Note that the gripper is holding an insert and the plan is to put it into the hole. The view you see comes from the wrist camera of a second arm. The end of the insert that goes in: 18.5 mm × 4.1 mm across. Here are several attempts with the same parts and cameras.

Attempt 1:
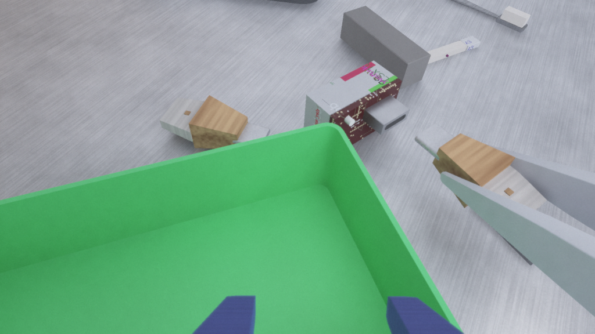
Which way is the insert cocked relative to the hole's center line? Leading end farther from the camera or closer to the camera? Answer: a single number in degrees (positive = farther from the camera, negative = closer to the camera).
1
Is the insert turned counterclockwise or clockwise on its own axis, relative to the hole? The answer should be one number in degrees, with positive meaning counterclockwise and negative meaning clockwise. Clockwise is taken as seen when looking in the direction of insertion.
4
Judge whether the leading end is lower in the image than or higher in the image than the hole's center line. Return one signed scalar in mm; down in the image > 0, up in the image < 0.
-6.4
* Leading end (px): (425, 131)
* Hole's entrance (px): (395, 122)

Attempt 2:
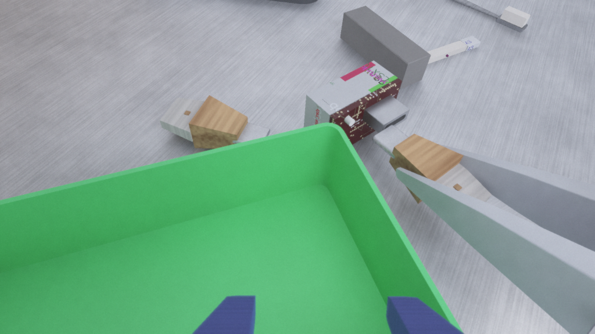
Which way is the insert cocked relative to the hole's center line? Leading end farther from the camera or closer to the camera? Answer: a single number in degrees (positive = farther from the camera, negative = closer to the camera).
0
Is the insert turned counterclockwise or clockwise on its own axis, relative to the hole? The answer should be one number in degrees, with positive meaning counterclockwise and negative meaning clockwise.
1
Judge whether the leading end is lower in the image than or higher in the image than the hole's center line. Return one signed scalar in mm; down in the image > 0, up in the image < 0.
9.6
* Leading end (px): (382, 132)
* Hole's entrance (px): (395, 122)

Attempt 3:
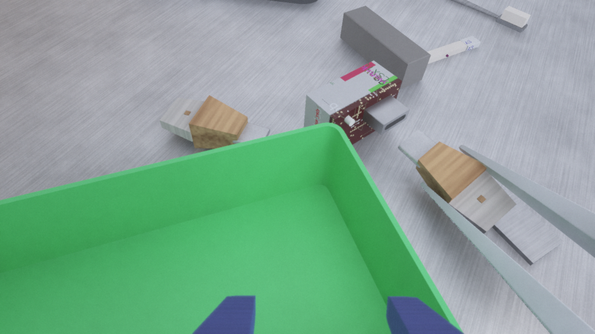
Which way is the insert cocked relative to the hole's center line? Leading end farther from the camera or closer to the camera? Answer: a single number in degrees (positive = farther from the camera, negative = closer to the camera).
-4
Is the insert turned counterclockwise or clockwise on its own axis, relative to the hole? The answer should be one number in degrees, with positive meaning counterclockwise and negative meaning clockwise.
19
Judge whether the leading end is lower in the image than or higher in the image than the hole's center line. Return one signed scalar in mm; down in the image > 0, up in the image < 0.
2.8
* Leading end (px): (408, 138)
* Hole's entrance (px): (395, 122)

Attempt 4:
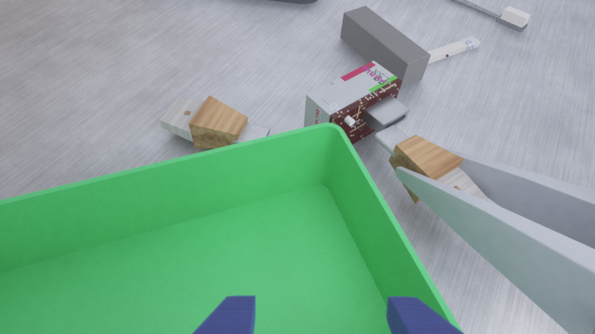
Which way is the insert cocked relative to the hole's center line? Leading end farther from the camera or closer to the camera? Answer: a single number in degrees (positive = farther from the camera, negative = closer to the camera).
1
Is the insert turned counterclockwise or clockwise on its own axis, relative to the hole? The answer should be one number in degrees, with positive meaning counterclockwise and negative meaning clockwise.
-6
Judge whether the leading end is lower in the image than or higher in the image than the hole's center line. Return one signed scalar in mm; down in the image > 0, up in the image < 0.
8.4
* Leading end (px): (384, 131)
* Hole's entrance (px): (395, 122)

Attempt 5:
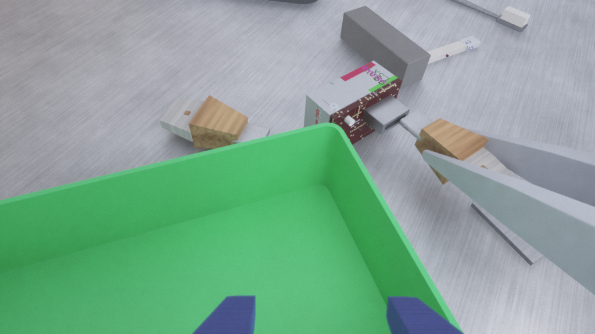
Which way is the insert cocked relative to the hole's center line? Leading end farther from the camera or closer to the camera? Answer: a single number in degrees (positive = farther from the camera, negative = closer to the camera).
1
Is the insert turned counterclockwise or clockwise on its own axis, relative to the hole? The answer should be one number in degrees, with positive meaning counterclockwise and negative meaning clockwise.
-3
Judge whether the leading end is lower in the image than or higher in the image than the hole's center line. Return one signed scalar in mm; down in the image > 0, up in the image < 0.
-7.4
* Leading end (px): (408, 116)
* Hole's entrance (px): (395, 122)

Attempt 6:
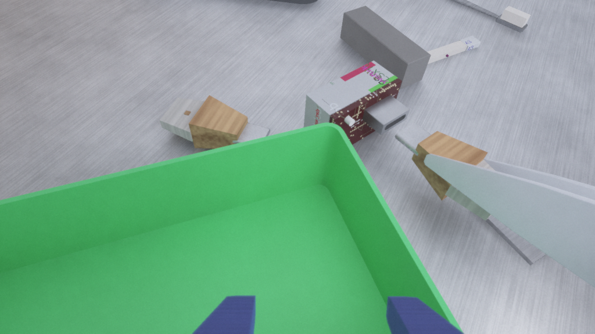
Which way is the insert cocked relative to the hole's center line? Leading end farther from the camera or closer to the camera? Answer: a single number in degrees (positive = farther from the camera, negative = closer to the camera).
0
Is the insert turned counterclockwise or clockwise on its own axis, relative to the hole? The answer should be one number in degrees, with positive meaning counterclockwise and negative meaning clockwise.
0
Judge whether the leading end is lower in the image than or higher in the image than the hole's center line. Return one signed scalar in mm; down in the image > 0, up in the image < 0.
0.0
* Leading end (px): (404, 129)
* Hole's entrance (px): (395, 122)

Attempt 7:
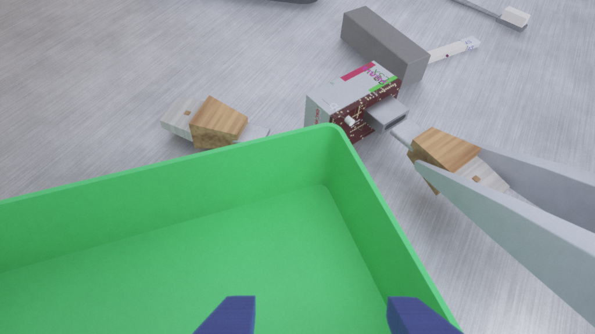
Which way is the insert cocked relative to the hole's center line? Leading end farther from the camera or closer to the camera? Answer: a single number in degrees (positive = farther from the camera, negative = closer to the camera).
0
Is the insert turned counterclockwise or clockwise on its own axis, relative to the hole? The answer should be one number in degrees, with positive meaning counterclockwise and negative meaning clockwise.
0
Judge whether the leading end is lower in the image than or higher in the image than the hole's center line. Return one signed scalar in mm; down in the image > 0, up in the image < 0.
0.0
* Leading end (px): (399, 125)
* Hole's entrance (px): (395, 122)

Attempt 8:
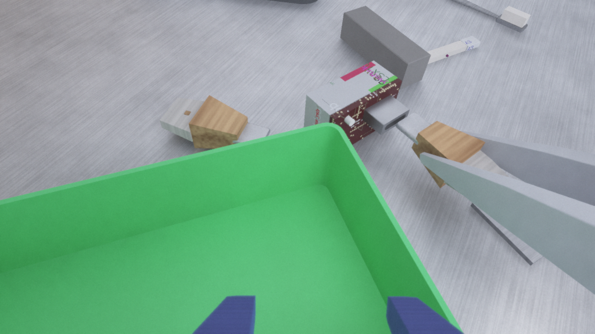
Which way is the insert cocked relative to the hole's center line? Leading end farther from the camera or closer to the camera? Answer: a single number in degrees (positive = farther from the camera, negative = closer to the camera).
-1
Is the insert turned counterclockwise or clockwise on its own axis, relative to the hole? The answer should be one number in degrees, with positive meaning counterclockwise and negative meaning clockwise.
0
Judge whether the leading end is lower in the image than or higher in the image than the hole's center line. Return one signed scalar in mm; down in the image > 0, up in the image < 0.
-5.1
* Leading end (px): (405, 119)
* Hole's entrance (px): (395, 122)
